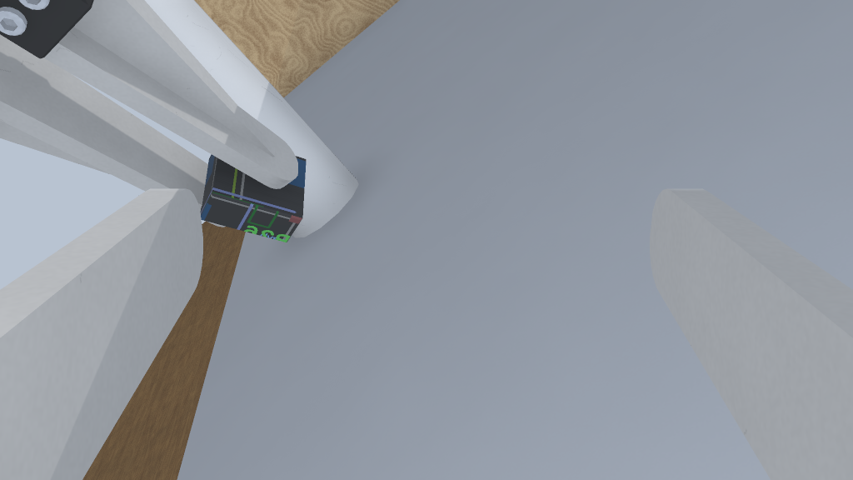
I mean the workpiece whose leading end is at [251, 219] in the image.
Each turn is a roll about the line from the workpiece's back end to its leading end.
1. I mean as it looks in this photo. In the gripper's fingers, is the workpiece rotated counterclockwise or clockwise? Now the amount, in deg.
21 degrees counterclockwise

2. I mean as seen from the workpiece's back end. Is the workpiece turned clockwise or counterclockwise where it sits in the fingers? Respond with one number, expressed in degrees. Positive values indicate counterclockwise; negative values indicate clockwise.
-21
